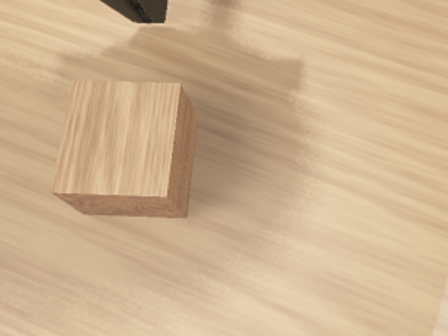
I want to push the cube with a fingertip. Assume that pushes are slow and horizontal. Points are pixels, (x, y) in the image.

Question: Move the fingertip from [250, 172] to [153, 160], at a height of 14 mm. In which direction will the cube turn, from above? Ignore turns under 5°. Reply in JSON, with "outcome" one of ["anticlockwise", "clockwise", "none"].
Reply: {"outcome": "none"}

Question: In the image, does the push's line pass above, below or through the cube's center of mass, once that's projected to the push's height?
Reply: Through it

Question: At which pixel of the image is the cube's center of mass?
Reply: [130, 150]

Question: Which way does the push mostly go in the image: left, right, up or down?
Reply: left
